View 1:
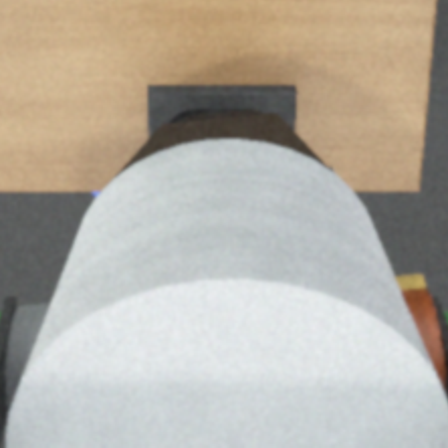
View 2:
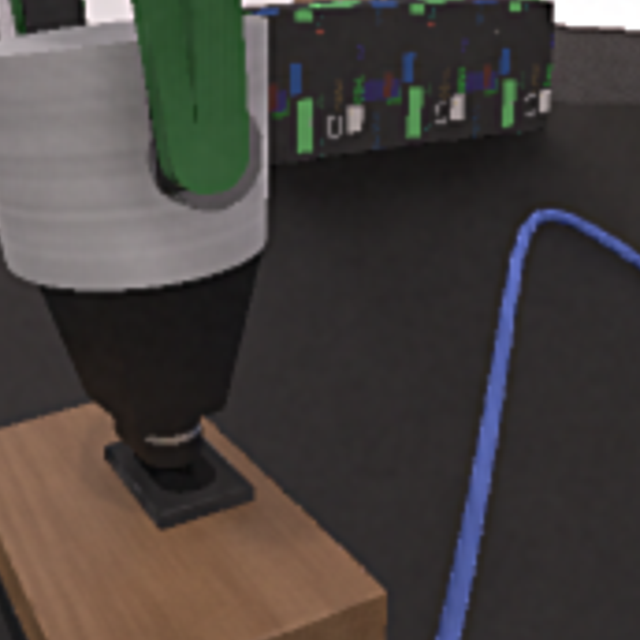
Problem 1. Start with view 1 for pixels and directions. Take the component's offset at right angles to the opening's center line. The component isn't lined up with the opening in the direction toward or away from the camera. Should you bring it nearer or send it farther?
Farther
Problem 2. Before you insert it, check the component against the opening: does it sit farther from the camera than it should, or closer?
Closer
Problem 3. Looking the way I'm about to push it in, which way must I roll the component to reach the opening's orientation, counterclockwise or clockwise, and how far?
Clockwise, 7.1°.
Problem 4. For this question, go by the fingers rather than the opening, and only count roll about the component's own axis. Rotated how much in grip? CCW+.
+7.1°
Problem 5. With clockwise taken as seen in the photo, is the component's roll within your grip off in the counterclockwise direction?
Yes
